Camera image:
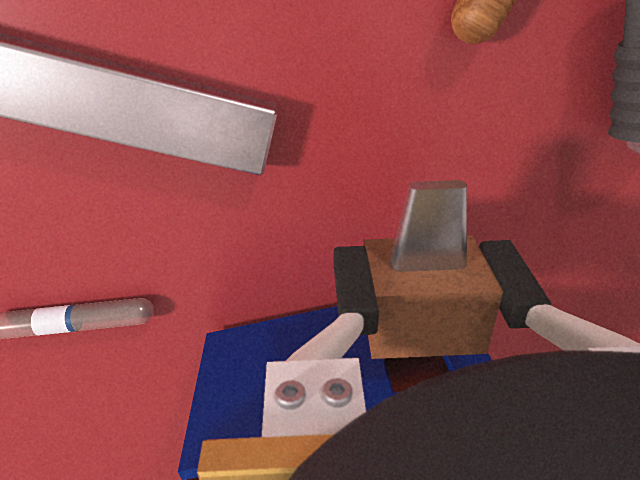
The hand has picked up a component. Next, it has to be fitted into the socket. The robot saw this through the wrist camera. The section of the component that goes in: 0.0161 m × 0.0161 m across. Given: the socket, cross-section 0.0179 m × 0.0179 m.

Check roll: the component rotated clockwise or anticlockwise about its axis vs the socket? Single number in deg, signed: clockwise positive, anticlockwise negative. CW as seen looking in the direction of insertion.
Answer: 3
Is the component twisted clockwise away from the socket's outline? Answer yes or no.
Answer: Yes
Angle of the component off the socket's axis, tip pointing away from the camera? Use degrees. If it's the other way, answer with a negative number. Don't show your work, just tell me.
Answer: 5
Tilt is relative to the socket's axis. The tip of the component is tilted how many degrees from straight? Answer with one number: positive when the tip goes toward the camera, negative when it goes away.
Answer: -5°
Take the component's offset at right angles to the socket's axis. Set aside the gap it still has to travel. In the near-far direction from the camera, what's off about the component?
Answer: It's too near the camera.
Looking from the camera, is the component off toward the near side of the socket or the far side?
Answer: Near side
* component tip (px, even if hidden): (418, 339)
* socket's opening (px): (416, 363)
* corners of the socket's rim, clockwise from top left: (381, 349), (437, 337), (456, 378), (393, 391)
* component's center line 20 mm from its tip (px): (425, 285)
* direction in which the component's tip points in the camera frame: [0.02, 0.83, 0.56]
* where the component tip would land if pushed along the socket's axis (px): (421, 364)
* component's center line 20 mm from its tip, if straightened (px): (410, 282)
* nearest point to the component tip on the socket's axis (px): (413, 338)
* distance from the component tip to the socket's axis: 1.5 mm
